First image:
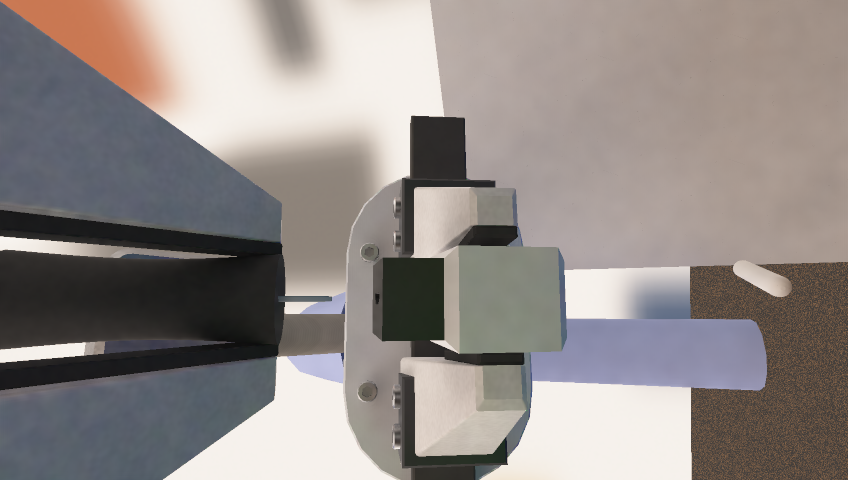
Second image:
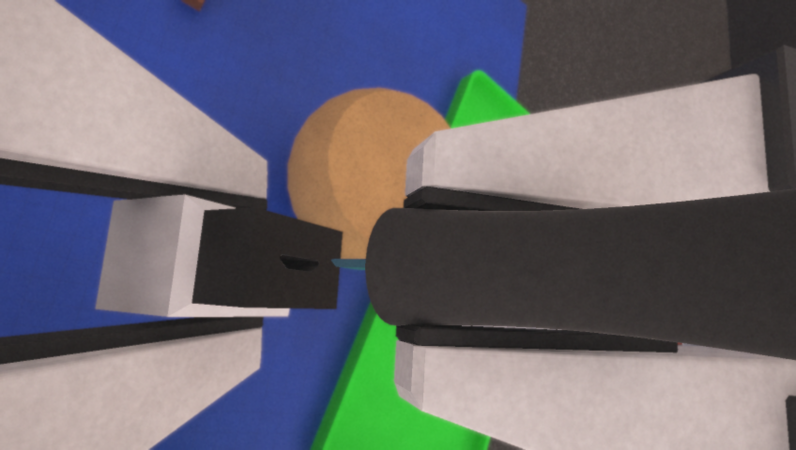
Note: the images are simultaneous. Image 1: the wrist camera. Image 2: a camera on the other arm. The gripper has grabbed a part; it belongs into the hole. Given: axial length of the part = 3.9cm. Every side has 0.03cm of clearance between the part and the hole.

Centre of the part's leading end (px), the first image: (331, 298)
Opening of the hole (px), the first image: (377, 298)
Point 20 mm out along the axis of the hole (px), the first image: (223, 298)
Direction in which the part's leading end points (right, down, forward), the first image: [0.98, 0.02, 0.18]
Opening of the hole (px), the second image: (300, 264)
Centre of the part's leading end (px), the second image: (344, 264)
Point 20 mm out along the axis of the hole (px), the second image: (465, 267)
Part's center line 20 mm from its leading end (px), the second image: (530, 268)
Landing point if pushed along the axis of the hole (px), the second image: (300, 264)
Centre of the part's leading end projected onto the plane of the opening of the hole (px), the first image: (377, 298)
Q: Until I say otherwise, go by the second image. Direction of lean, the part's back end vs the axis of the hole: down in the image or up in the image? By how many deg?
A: 0 degrees
